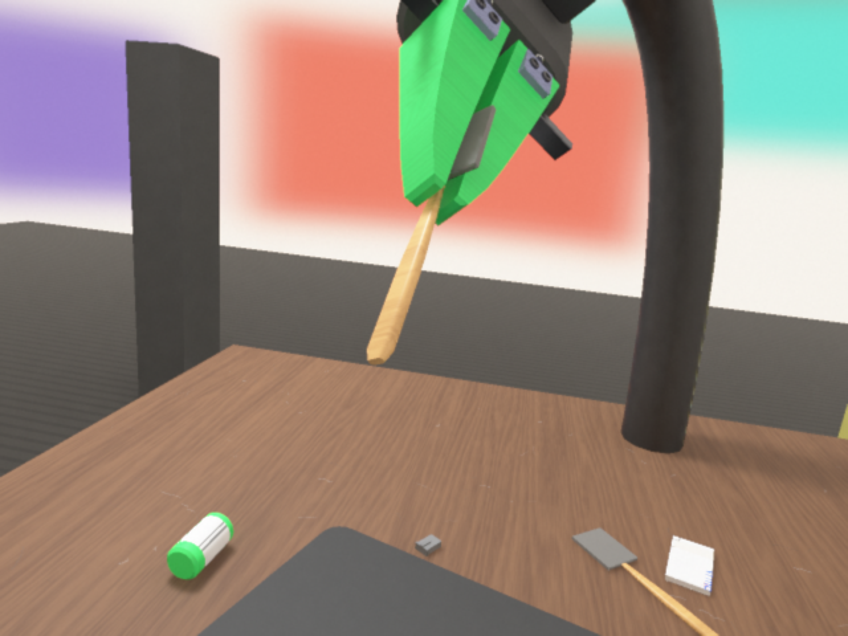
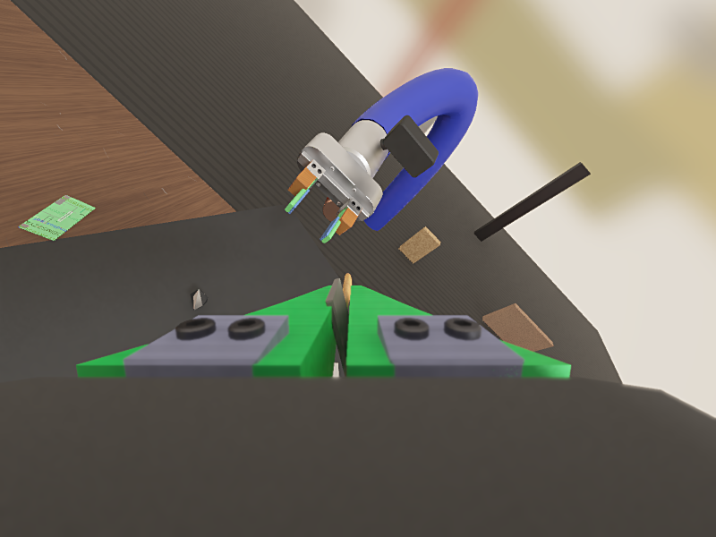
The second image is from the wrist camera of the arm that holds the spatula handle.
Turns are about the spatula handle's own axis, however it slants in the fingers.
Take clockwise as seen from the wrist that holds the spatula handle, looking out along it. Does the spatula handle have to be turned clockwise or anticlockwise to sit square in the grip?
Clockwise
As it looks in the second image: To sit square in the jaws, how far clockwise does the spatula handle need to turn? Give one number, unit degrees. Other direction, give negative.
14
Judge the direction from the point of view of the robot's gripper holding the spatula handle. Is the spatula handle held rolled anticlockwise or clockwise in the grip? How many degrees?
Anticlockwise, 14 deg
